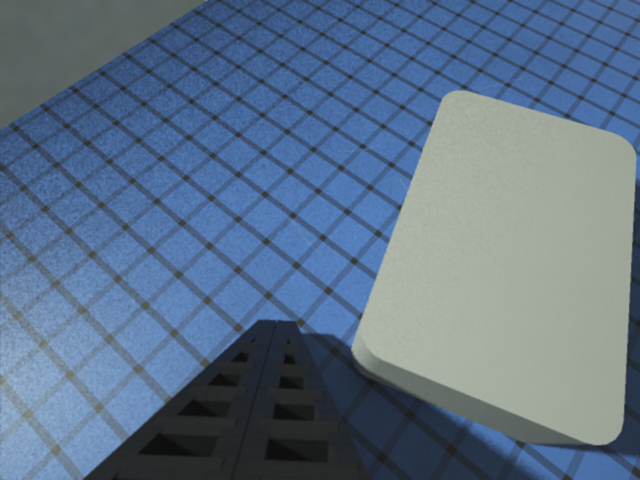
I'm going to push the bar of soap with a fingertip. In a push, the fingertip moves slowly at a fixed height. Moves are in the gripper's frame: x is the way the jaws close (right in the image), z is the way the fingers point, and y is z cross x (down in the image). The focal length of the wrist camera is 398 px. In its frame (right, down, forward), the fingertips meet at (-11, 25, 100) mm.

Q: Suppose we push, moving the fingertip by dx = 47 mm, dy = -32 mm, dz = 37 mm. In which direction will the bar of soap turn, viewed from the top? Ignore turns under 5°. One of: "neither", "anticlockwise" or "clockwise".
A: clockwise
